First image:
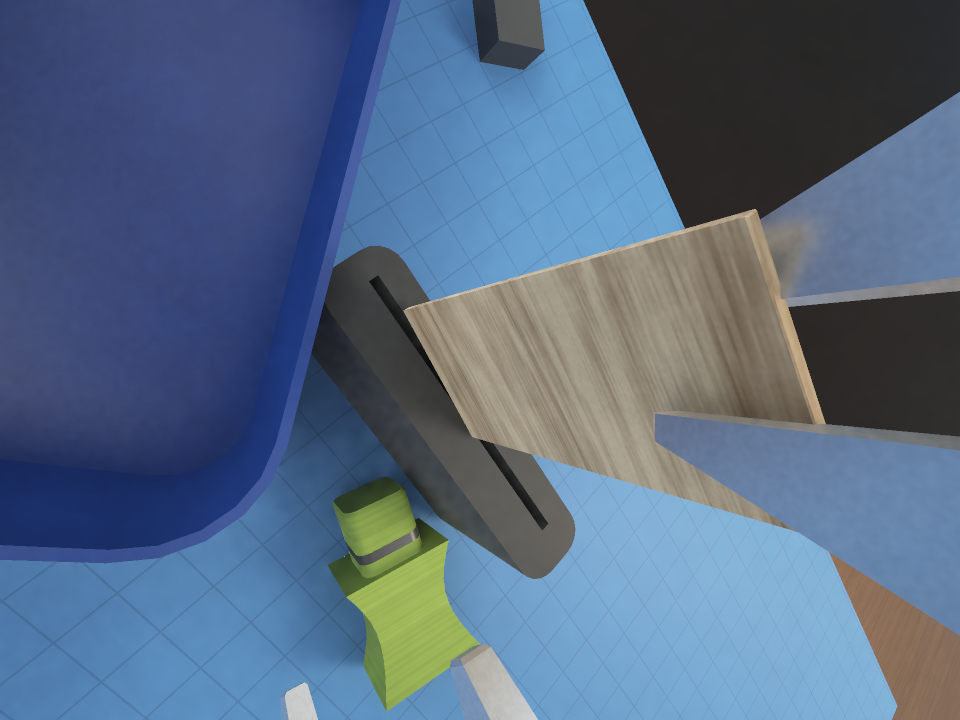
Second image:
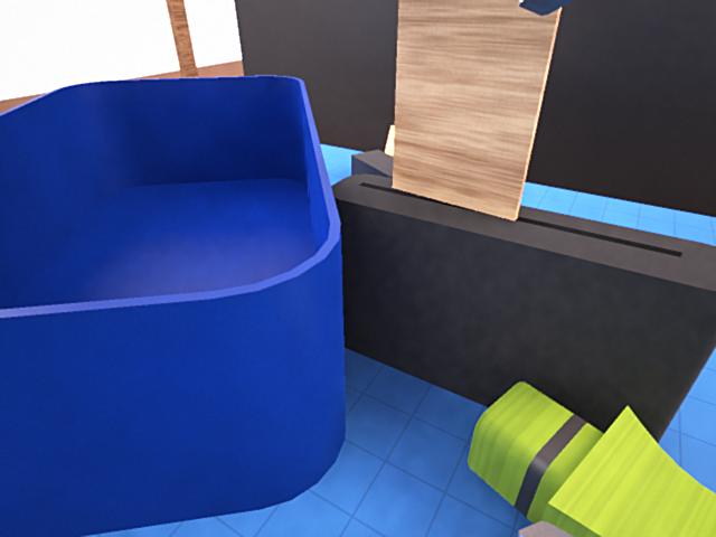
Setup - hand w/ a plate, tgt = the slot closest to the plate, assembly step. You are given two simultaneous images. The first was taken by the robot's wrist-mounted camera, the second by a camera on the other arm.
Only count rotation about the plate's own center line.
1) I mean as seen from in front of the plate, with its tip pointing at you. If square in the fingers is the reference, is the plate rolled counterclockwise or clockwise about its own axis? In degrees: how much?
clockwise, 31°

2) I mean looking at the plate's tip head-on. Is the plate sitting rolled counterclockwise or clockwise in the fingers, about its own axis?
clockwise
